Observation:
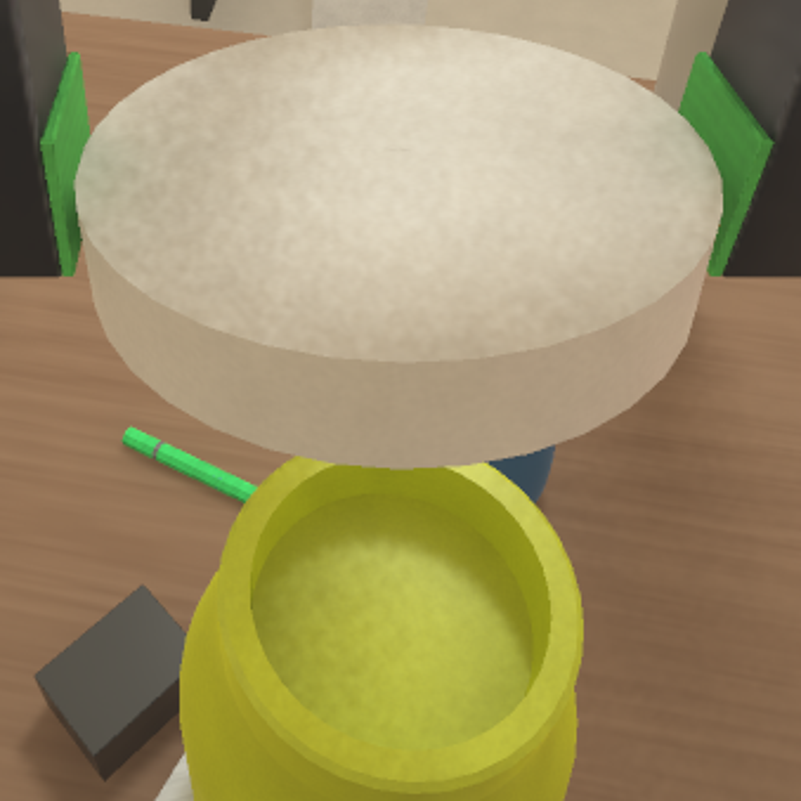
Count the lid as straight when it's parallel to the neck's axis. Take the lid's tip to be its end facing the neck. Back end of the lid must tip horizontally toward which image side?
Right
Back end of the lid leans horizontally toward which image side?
Left
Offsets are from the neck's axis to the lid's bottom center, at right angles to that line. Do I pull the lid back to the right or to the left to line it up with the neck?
right
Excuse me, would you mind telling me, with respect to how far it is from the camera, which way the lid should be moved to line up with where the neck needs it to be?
Nearer the camera
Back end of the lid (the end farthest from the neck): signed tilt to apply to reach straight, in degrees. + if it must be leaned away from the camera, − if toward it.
-11°
